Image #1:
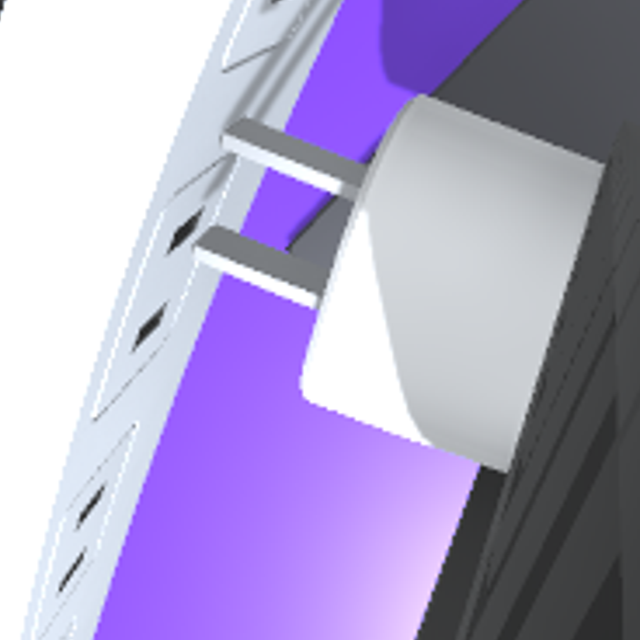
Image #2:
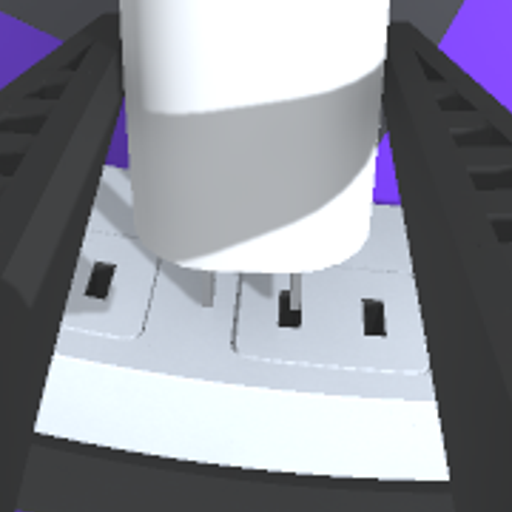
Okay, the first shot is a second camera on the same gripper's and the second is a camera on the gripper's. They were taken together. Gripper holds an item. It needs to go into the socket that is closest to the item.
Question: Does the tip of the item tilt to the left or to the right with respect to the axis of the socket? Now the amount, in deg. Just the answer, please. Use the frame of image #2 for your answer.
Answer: 6.4° right
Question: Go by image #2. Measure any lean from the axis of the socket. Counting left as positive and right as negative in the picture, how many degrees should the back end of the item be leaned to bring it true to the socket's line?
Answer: -6.4°
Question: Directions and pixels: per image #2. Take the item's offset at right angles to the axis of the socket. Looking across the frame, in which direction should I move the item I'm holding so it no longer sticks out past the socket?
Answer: To the right.
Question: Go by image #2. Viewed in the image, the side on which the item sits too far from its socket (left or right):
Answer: Left
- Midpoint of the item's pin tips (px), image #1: (214, 185)
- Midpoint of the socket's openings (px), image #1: (167, 280)
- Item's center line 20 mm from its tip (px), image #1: (393, 257)
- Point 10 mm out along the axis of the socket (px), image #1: (247, 324)
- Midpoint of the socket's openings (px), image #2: (332, 313)
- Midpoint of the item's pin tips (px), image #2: (252, 296)
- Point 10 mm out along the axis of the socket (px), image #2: (343, 265)
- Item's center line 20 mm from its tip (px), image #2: (252, 190)
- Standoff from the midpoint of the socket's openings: 0.0009 m
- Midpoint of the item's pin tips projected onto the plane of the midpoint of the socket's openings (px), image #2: (251, 300)
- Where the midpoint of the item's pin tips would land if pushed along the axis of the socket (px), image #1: (206, 181)
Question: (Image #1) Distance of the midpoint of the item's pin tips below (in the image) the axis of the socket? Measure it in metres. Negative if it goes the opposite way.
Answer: -0.0111
